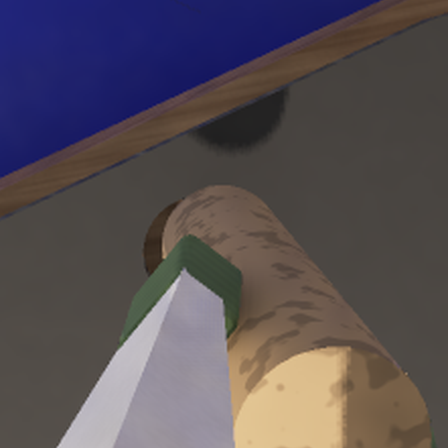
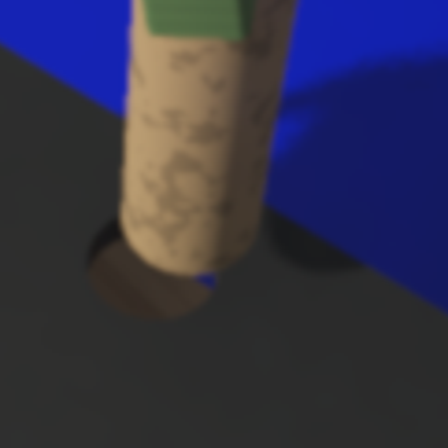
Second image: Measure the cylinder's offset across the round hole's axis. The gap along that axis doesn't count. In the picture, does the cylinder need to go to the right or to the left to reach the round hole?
It needs to go to the left.

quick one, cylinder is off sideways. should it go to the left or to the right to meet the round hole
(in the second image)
to the left

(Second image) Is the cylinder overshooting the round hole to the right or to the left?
right

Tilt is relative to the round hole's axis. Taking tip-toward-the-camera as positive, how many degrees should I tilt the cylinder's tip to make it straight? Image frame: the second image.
4 degrees

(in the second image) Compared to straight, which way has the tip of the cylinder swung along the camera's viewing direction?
Away from the camera
